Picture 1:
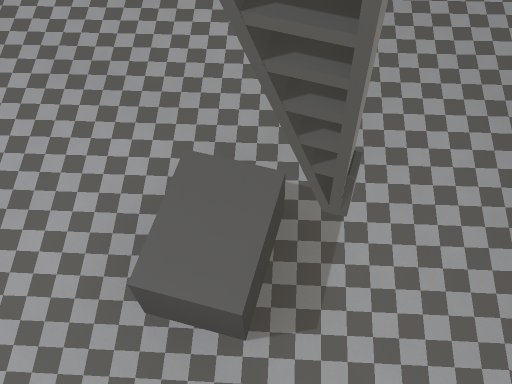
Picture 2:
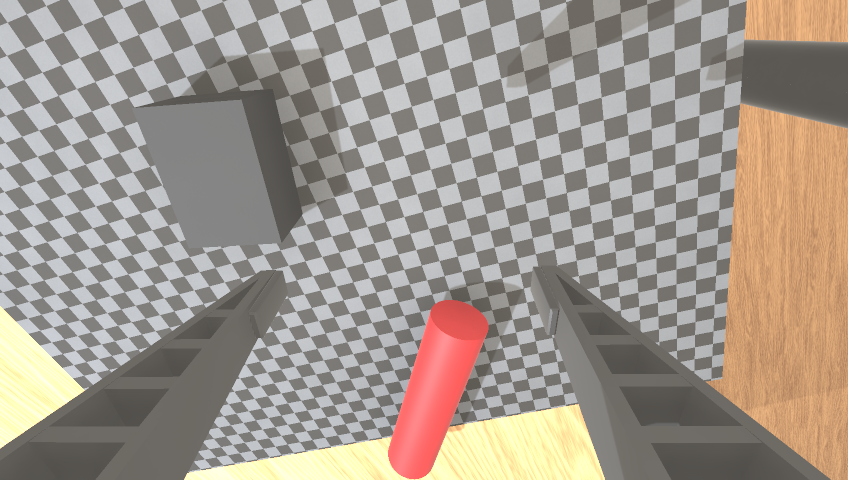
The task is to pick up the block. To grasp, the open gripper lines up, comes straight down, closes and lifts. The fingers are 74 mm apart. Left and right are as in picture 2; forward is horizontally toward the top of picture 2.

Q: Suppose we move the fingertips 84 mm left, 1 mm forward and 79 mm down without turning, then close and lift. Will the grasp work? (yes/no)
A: yes

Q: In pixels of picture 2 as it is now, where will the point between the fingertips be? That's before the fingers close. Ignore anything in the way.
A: [243, 183]

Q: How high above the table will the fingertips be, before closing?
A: 19 mm

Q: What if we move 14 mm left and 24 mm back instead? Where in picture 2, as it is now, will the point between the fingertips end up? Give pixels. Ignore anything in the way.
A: [366, 340]

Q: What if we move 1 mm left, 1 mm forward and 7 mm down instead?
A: [404, 265]

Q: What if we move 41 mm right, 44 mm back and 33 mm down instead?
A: [509, 324]

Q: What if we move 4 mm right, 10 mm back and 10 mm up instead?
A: [418, 326]

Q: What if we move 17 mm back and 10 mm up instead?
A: [406, 347]

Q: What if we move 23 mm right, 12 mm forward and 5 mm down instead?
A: [486, 238]

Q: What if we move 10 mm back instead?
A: [407, 307]
